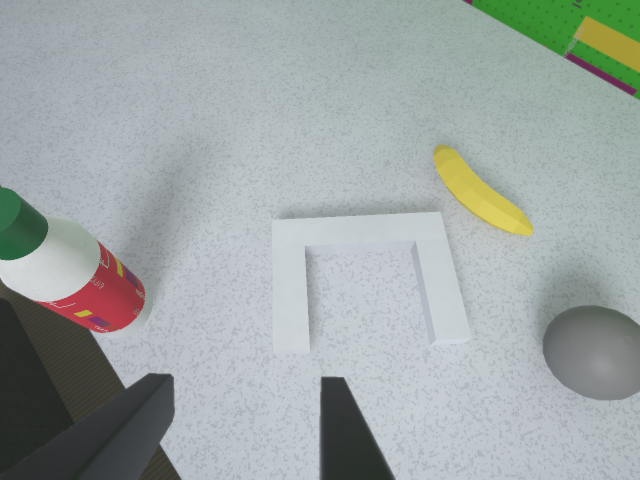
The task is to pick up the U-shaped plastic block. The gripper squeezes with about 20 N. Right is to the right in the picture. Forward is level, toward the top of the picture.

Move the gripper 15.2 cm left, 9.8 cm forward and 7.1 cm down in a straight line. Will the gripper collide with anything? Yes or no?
Yes
